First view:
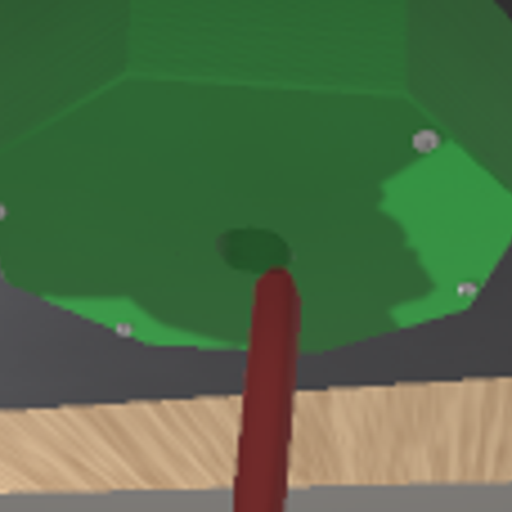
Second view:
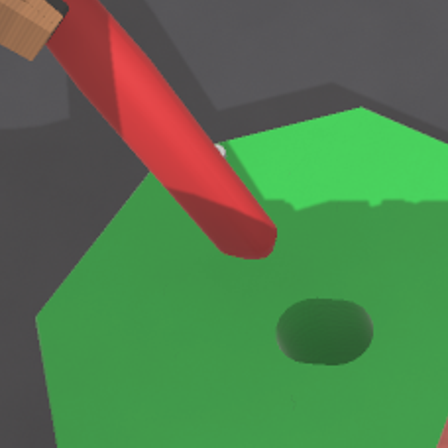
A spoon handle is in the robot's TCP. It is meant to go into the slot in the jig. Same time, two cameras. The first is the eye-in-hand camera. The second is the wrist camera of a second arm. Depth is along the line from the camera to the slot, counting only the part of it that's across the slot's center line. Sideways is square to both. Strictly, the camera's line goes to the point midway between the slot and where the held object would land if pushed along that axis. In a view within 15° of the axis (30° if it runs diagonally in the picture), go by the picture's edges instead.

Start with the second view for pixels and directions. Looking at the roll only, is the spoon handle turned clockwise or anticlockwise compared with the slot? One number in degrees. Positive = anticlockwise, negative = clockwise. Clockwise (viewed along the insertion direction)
-2
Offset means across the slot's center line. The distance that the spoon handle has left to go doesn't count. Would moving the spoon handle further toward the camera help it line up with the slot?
Yes
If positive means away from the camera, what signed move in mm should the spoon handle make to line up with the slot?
-15.4 mm
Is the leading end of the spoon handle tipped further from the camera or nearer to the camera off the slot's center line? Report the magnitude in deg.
nearer, 6 degrees
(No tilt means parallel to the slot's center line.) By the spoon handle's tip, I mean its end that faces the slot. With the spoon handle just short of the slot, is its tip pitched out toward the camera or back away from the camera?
Out toward the camera
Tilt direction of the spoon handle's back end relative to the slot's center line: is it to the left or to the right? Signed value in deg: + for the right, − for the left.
-10
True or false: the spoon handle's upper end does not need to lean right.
false
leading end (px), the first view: (280, 279)
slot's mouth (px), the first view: (254, 251)
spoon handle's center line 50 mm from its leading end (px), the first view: (260, 494)
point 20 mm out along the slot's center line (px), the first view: (252, 334)
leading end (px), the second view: (256, 248)
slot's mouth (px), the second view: (324, 331)
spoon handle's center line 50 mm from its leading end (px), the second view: (109, 68)
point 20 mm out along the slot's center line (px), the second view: (302, 280)
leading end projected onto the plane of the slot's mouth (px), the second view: (274, 286)
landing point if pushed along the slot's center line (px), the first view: (281, 216)
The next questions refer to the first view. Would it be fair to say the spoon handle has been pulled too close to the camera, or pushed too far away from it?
pulled
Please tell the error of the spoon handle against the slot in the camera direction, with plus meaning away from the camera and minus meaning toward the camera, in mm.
-15.5 mm
